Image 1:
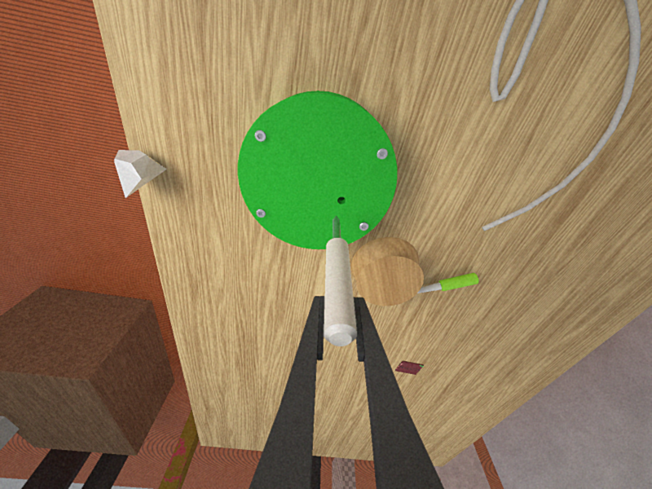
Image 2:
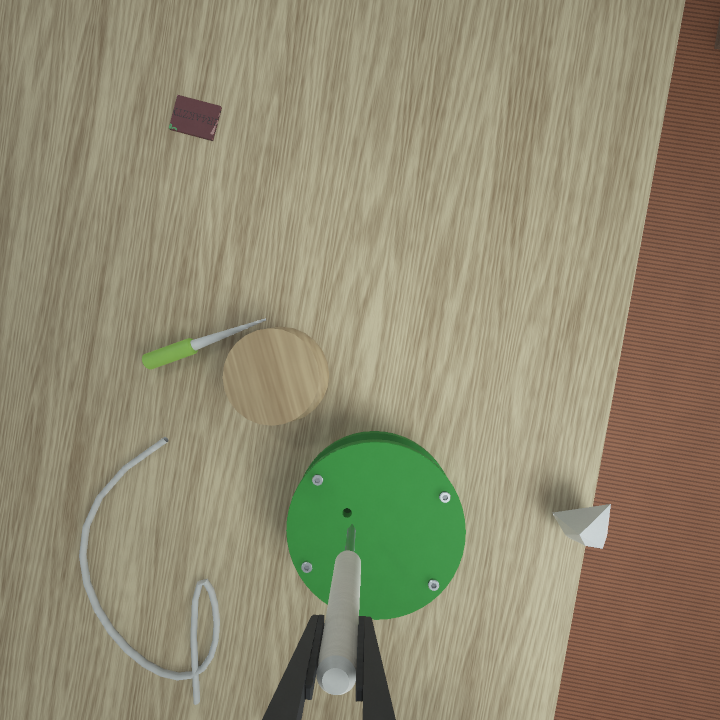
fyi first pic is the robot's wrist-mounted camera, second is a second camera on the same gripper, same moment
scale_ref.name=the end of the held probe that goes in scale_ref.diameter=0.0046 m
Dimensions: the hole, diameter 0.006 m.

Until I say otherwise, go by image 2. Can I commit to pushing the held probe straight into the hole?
No. Shift the held probe 3.8 mm left and 2.9 mm farther from the camera. Then slide it straight in.
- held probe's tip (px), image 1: x=336, y=215
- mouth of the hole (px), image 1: x=341, y=200
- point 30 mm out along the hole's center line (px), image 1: x=343, y=220
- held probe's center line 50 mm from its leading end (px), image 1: x=337, y=261
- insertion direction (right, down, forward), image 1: [0.02, -0.56, 0.83]
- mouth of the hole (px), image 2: x=347, y=512
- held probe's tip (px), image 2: x=352, y=524
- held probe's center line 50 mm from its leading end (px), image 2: x=346, y=582
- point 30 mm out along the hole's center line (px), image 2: x=343, y=538
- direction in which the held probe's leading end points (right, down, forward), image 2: [0.03, -0.01, 1.00]
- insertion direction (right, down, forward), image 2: [0.03, -0.01, 1.00]
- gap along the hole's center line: 19.6 mm
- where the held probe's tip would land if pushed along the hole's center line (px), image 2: x=353, y=509
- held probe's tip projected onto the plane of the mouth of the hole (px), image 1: x=335, y=203
